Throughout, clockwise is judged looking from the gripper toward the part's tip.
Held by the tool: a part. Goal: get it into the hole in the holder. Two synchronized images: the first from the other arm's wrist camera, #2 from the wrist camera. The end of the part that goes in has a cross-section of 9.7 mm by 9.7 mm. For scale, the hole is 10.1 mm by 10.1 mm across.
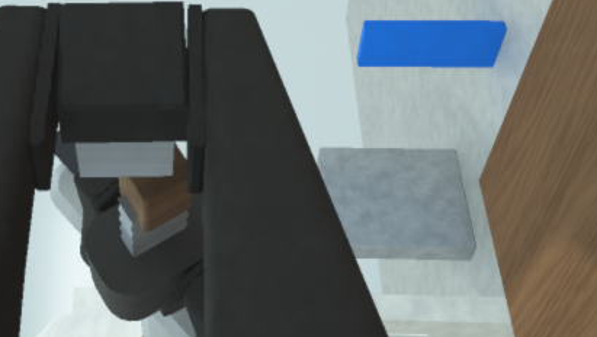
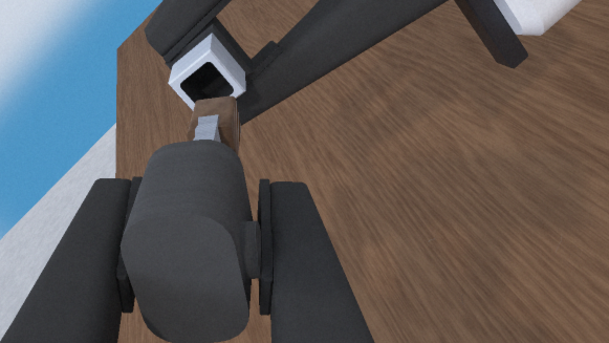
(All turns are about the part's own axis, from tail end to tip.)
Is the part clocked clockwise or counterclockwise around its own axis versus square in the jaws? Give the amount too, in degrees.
Counterclockwise, 11 degrees
